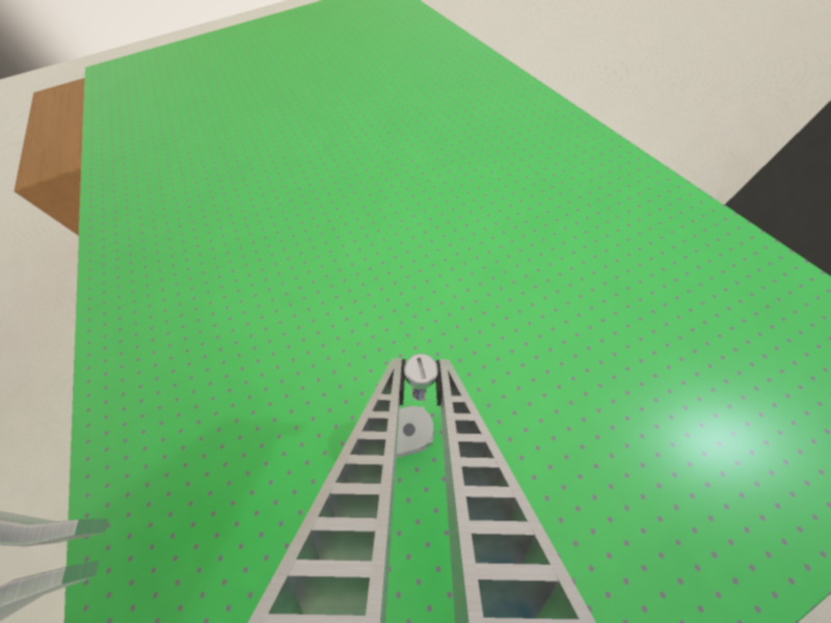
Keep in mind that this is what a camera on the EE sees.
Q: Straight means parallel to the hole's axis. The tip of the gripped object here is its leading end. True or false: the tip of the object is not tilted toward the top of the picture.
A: True
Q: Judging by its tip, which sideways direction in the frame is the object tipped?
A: Left
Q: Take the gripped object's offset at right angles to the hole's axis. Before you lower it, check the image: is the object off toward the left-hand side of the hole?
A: No
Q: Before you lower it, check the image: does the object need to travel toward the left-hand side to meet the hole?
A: Yes
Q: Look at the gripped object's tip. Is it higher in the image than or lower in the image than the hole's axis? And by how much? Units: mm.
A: higher, 11 mm
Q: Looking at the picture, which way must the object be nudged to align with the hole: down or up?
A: Down
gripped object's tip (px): (418, 393)
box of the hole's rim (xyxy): [402, 423, 415, 436]
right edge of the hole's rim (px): (415, 429)
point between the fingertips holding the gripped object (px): (420, 366)
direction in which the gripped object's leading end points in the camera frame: [-0.02, 0.51, 0.86]
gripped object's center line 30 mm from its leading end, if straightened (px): (414, 377)
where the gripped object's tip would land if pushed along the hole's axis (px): (423, 412)
